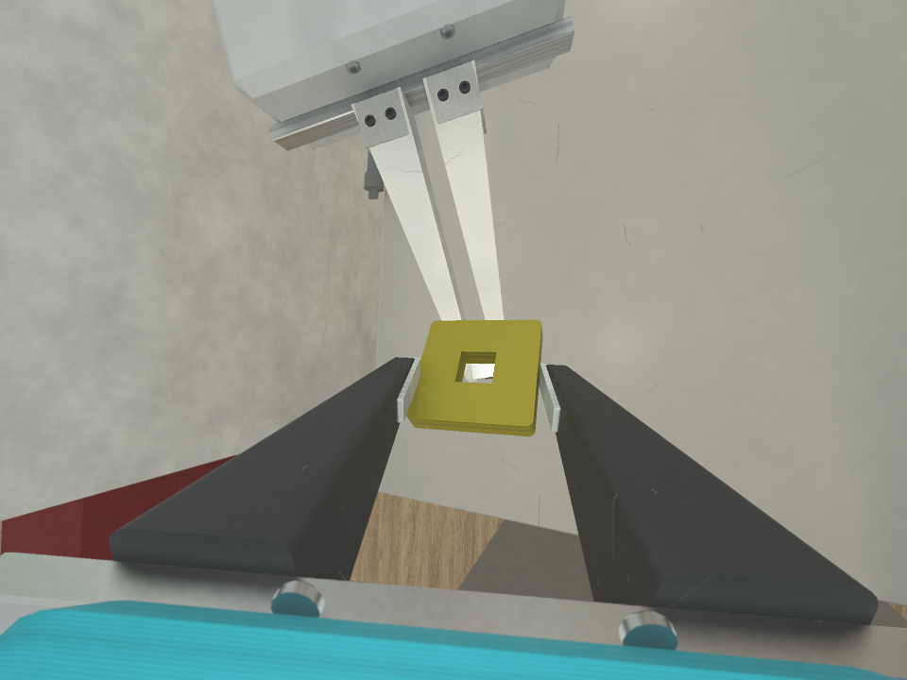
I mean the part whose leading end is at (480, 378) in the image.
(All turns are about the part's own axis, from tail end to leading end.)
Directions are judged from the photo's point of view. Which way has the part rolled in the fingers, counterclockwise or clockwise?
Clockwise
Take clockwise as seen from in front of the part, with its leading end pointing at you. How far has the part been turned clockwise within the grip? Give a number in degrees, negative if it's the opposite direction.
-7
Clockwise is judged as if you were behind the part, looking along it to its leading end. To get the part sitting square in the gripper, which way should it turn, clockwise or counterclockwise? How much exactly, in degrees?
Counterclockwise, 7°
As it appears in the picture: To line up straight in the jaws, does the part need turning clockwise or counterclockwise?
Counterclockwise
